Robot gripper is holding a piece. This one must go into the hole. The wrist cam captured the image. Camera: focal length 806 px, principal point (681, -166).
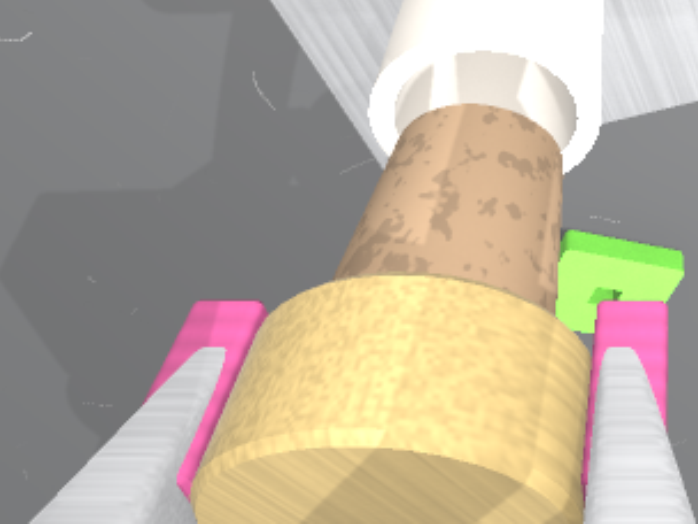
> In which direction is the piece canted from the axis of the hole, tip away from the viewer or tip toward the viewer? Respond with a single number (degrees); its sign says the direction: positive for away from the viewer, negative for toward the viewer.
-3

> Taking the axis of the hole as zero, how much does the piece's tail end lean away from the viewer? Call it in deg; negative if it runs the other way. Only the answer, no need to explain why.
+3

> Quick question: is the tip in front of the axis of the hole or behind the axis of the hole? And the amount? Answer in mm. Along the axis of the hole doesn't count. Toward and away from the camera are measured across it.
1 mm in front

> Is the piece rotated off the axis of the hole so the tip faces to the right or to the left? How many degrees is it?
4° right

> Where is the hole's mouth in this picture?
(486, 118)

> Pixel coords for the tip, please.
(480, 160)

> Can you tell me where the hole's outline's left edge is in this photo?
(393, 109)

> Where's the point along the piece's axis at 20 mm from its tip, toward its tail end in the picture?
(447, 293)

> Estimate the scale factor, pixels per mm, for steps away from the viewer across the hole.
4.4

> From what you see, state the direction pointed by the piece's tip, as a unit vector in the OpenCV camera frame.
[0.00, -0.51, 0.86]

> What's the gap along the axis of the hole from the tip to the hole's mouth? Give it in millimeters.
9 mm

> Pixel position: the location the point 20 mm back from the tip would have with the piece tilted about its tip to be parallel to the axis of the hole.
(458, 290)

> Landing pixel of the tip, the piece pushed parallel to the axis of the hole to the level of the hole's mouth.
(488, 115)
